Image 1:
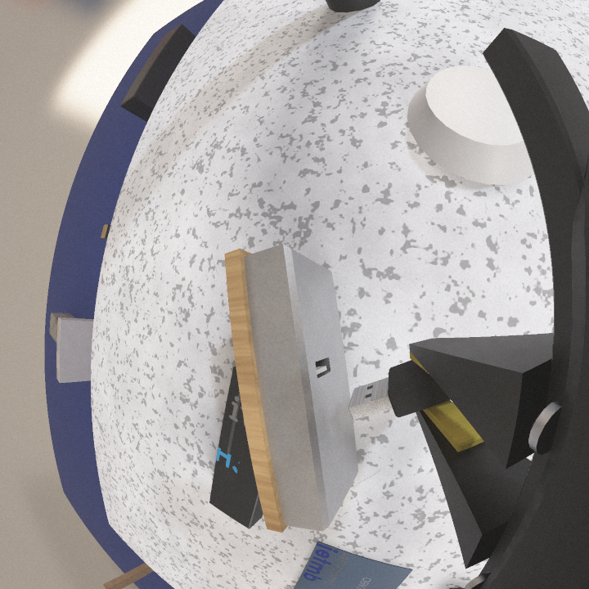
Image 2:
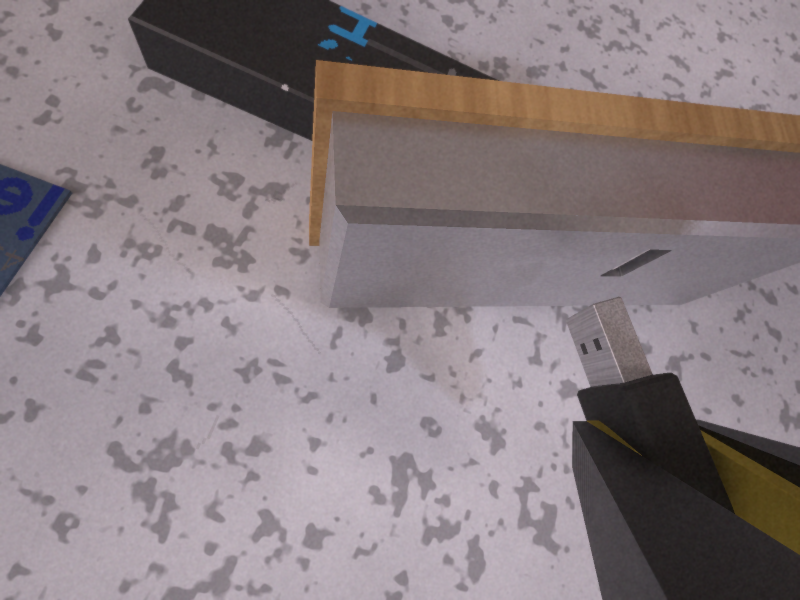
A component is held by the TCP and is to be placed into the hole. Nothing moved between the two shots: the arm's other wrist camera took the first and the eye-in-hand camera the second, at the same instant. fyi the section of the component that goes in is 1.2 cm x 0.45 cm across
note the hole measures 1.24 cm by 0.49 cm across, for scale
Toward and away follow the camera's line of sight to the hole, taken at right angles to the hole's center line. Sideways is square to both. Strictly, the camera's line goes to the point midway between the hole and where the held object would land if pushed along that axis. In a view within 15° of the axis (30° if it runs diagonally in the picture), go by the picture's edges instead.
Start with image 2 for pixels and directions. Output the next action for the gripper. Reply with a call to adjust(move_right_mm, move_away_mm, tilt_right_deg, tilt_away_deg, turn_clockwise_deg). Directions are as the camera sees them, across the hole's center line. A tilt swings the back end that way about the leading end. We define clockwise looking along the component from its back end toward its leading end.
adjust(7.7, 9.0, -9, -8, 14)

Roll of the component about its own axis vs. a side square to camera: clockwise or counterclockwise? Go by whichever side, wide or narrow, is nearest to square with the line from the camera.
Clockwise
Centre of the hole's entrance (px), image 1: (323, 367)
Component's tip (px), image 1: (353, 403)
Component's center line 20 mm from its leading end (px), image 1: (419, 382)
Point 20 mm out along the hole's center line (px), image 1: (388, 358)
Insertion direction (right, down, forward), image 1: [-0.89, 0.20, 0.41]
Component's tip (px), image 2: (590, 308)
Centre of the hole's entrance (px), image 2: (633, 264)
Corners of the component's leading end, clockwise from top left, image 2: (564, 319), (592, 303), (621, 295), (589, 312)
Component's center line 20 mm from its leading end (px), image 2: (640, 435)
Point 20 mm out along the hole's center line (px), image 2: (661, 379)
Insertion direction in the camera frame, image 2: [-0.07, -0.95, 0.29]
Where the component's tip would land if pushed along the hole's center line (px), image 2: (580, 258)
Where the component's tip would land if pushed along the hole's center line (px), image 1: (326, 405)

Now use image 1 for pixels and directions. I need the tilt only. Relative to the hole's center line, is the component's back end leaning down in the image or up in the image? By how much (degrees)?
Up, 11°
